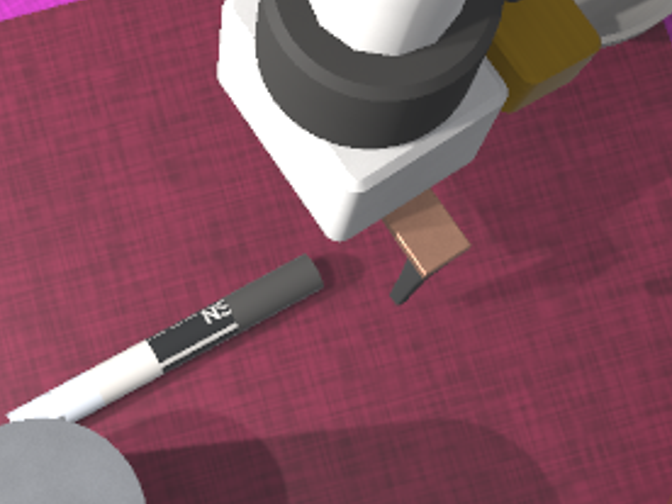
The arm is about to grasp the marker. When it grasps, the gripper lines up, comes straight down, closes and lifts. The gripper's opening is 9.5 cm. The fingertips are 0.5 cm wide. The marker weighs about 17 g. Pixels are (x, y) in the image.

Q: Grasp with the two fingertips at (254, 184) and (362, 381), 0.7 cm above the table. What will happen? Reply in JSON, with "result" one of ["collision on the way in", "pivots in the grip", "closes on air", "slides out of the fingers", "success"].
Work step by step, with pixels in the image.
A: Way in: clear.
The fingers overlap it by 0.9 cm from their tips.
Width at the pads: 1.5 cm
Once gripped, the pads press on it head-on.
Weight: about 17 g
Center of mass: (167, 349), 6.6 cm horizontally from the middle of where it's gripped
The pads can hold that.
Answer: {"result": "success"}
